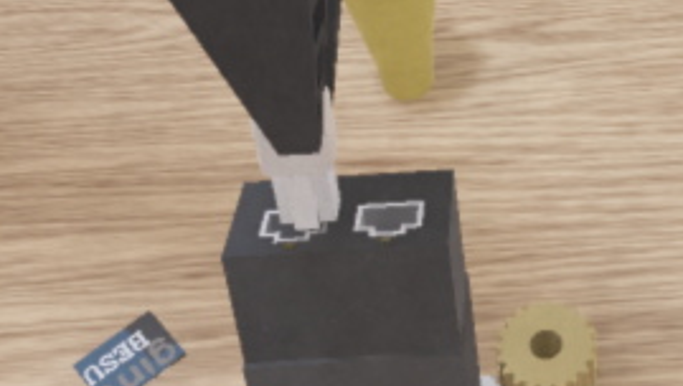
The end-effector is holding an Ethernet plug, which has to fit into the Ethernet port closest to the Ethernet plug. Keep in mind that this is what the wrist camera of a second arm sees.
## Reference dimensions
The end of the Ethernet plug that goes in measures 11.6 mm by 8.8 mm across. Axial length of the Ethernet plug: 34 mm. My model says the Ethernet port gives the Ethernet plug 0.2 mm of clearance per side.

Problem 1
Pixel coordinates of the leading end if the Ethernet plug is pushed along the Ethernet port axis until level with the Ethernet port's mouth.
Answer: x=311, y=215

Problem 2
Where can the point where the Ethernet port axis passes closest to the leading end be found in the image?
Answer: x=294, y=219

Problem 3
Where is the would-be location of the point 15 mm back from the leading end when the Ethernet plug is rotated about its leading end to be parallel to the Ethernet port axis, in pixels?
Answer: x=300, y=153

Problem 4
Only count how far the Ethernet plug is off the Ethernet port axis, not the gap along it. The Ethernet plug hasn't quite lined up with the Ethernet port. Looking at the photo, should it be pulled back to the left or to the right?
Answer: It should be pulled back to the left.

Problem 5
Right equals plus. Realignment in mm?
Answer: -3.5 mm
